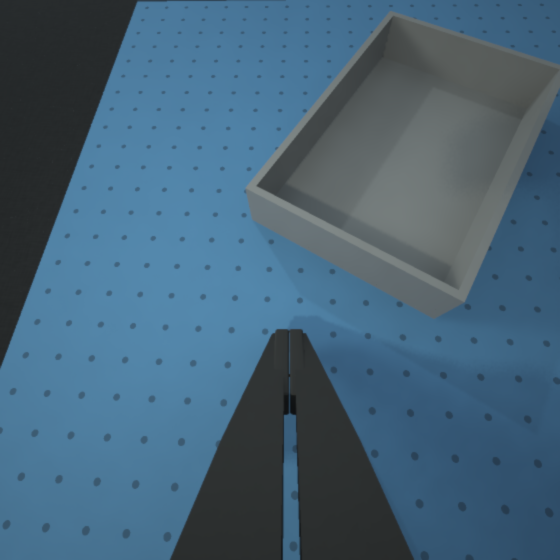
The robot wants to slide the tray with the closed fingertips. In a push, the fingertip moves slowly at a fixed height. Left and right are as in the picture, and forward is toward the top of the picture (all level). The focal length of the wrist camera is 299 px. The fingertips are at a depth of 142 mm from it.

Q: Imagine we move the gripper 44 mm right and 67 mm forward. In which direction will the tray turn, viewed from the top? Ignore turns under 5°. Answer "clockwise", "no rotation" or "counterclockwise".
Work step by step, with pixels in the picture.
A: The push goes from [289, 338] to [368, 215].
In the picture, it goes mostly up.
The center of mass is at [405, 151].
The push's line passes through the center of mass.
Pushing up, through the center of mass, slides it with almost no turn.
Answer: no rotation

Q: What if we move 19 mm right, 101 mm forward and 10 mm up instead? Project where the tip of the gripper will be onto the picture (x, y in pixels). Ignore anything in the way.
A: [321, 156]
